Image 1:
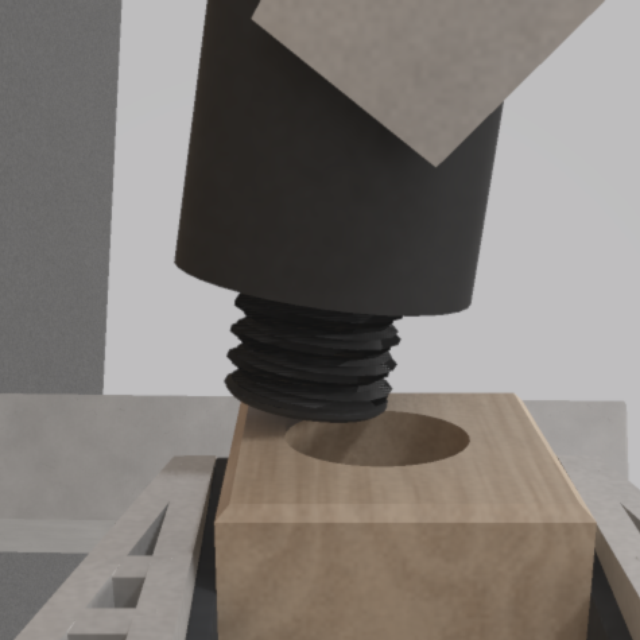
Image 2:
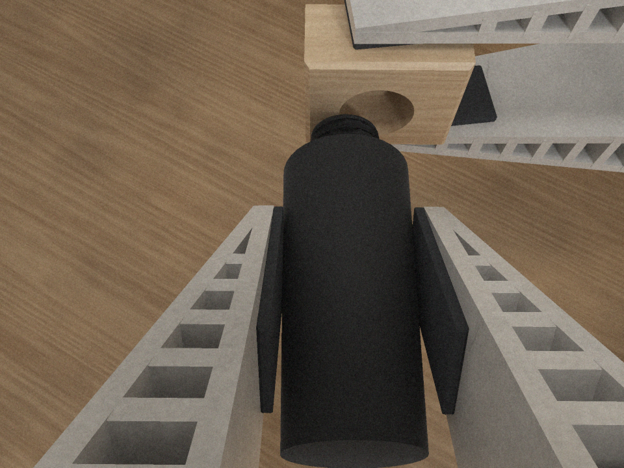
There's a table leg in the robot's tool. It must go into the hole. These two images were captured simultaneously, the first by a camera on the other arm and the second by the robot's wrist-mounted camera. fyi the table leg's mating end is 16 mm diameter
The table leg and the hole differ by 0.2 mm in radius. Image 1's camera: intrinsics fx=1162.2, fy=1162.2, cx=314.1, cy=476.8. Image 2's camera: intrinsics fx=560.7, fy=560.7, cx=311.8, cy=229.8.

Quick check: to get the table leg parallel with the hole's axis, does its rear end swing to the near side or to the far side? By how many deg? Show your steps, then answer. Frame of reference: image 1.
If it were straight, the table leg would be seen about 74° from end-on
It's seen about 74° from end-on
Its rear end leans 74 - 74 = 0°
Answer: 0 degrees

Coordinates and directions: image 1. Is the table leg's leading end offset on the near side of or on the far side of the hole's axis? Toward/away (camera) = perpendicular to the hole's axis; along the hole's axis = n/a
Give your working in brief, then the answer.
Image 1: tip at (306, 398), hole at (377, 436)
Image 2: tip at (344, 136), hole at (376, 114)
Let g be the gap along the axis, d the offset away from image 1's camera, and s the offset to the right in image 1
s ≈ -6.5 mm
In image 1 it looks 3.5 mm out along the axis: 0.95 g + 0.3 d + 0.01 s = 3.5
In image 2 it looks -7.5 mm across the axis (right is positive): -0.99 d + 0.15 s = -7.5
Solving: g = 1.7 mm, d = 6.6 mm
Answer: far side

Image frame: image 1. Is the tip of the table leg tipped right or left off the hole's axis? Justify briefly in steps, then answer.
Tip at (306, 398)
20 mm back along its center line: (337, 182)
If it were straight, that would be at (305, 180)
The difference has a component of 31.6 px right
At about 11.29 px/mm, that's 31.6 / 11.29 = 2.8 mm
Its rear end leans asin(2.8 / 20) = 8° that way, so its tip points left
Answer: left

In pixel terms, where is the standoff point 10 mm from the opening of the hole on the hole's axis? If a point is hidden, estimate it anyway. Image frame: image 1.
(379, 326)

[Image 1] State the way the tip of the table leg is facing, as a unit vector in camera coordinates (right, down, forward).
[-0.14, 0.93, 0.34]

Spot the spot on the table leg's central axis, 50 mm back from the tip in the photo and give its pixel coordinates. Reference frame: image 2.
(350, 344)

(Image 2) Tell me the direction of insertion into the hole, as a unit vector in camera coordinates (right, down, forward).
[0.01, -0.91, 0.41]

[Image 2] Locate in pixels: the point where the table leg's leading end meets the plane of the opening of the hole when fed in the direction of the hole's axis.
(344, 130)

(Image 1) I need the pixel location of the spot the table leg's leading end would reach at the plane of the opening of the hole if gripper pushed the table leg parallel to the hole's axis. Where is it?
(306, 414)
